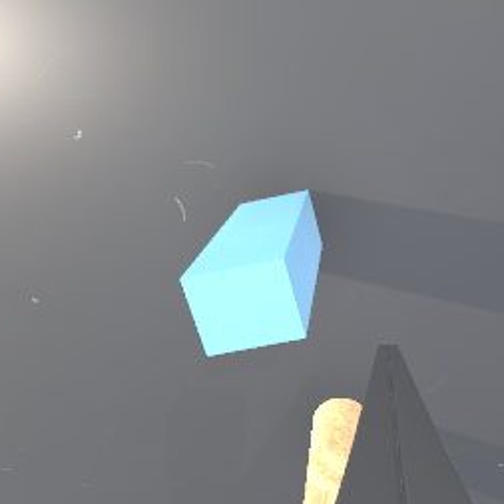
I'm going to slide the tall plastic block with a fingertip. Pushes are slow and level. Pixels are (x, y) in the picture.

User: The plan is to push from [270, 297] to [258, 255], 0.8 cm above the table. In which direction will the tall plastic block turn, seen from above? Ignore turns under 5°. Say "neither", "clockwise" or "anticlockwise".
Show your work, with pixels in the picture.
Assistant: In the picture, it goes mostly up.
The center of mass is at [266, 258]. Projected to the push's height, it's at [279, 230].
The push's line passes left of the center of mass.
Pushing up, left of the center of mass, turns it clockwise.
Answer: clockwise
